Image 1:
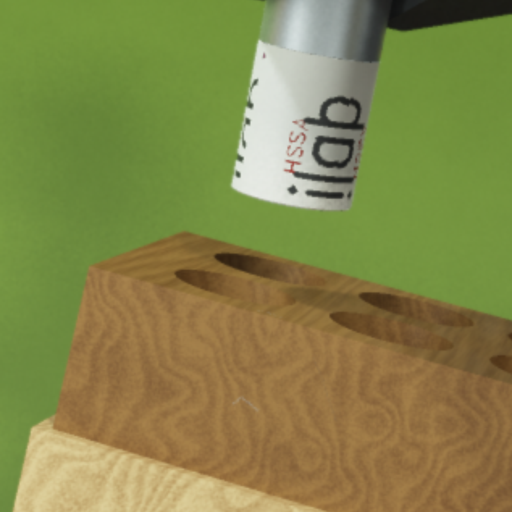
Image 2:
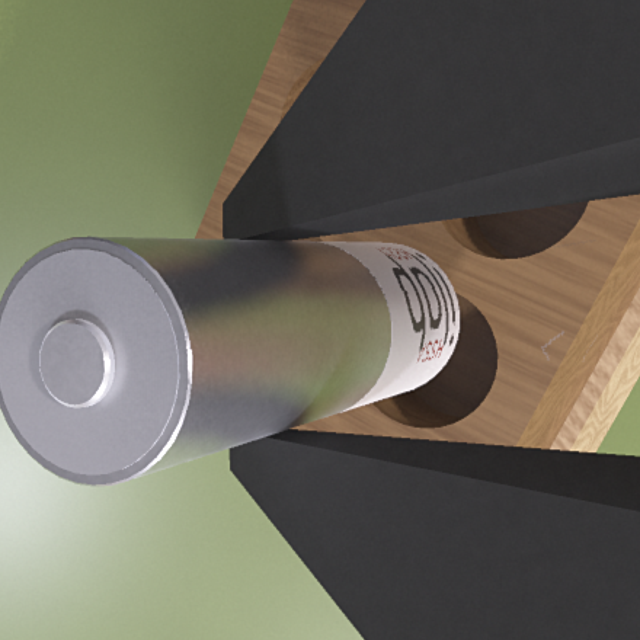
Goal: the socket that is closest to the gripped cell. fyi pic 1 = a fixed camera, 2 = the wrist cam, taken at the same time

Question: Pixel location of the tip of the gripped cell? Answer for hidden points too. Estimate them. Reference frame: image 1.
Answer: [291, 198]

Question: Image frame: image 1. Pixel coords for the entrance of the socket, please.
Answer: [235, 287]

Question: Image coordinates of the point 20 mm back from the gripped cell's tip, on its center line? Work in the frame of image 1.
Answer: [312, 84]

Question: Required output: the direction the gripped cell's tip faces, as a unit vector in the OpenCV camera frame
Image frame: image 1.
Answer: [-0.17, 0.96, 0.21]

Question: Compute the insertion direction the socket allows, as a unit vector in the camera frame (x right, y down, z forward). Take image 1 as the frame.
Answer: [-0.22, 0.95, 0.20]

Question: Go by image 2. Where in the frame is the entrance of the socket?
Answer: [422, 357]

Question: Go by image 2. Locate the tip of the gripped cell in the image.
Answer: [383, 318]

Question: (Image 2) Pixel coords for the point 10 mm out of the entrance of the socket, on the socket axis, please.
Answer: [400, 359]

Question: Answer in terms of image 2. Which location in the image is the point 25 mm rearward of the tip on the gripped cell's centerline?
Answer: [307, 329]

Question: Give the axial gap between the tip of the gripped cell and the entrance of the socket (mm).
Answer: 17.3

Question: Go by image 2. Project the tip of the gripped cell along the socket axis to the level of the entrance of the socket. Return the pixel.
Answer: [424, 318]

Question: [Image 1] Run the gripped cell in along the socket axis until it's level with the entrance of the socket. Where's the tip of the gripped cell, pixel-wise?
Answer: [267, 293]

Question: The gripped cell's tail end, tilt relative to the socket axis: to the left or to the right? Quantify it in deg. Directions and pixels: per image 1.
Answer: 2.9° left

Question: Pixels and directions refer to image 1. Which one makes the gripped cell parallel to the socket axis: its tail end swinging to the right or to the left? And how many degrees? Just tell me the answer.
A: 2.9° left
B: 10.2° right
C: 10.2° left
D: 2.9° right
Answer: D

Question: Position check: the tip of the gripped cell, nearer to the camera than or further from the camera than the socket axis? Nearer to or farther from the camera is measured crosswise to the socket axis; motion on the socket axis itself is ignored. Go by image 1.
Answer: further

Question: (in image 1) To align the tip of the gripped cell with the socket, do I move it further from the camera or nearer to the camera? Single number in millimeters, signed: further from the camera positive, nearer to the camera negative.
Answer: -1.3
